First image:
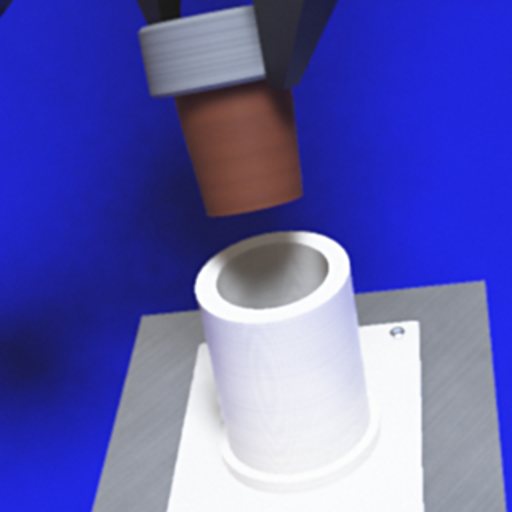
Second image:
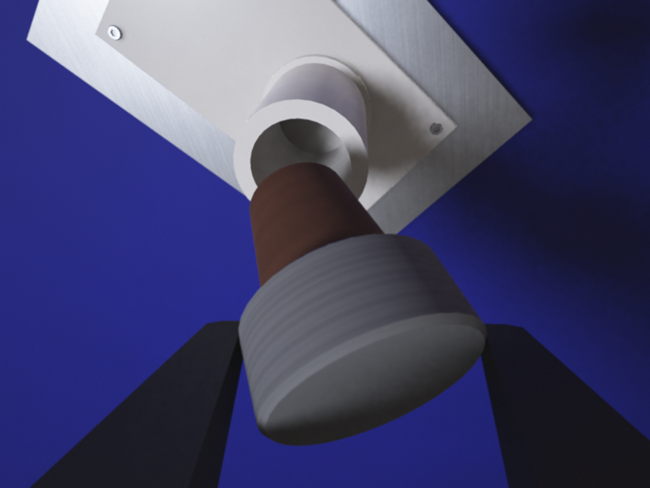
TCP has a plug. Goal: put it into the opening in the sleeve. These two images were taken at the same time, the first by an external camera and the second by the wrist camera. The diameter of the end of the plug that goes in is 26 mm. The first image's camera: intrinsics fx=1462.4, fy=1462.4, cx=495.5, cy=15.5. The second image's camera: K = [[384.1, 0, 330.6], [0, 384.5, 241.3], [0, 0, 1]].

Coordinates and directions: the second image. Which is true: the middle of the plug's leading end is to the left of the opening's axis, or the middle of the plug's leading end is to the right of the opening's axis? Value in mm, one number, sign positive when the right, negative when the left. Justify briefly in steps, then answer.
Tip at (298, 204), opening at (300, 169)
Gap along the axis ≈ 18.5 mm
Pushed straight in, it lands at (307, 169)
Its miss has a component of 6.8 px to the right
Scale that way ≈ 3.85 px/mm
Offset = 6.8 / 3.85 = 1.8 mm
=> 1.8
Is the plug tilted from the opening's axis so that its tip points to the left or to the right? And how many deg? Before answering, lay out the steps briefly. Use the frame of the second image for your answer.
Tip at (298, 204)
30 mm back along its center line: (346, 314)
If it were straight, that would be at (274, 297)
The difference has a component of 76.2 px to the right
At about 6.02 px/mm, that's 76.2 / 6.02 = 12.7 mm
Its tail end leans asin(12.7 / 30) = 25° that way, so its tip points to the left
=> 25° left
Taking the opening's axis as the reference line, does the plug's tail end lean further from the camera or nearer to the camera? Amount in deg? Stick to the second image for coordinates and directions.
5° further
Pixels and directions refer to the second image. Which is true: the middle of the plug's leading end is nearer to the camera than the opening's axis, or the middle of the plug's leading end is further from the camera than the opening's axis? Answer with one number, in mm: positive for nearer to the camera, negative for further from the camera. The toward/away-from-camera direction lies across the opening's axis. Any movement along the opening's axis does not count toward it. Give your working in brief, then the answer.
The second image: tip at (298, 204), opening at (300, 169)
The first image: tip at (255, 204), opening at (272, 274)
Let g be the gap along the axis, d the offset away from the second image's camera, and s the offset to the right in the second image
s ≈ 1.8 mm
In the second image it looks 7.4 mm out along the axis: 0.43 g + 0.9 d - 0.02 s = 7.4
In the first image it looks 16.2 mm out along the axis: 0.83 g + 0.13 d + 0.55 s = 16.2
Solving: g = 18.4 mm, d = -0.5 mm
=> 0.5
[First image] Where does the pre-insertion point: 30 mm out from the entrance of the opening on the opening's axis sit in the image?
(253, 164)
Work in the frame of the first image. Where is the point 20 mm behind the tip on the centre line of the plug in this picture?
(238, 118)
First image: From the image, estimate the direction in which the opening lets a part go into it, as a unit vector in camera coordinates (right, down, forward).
[0.08, 0.90, 0.43]
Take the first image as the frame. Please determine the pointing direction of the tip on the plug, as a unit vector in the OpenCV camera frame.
[0.19, 0.98, 0.01]
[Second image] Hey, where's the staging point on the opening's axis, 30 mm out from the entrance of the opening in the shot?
(281, 232)
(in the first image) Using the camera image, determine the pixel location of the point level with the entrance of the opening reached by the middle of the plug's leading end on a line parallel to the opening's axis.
(267, 272)
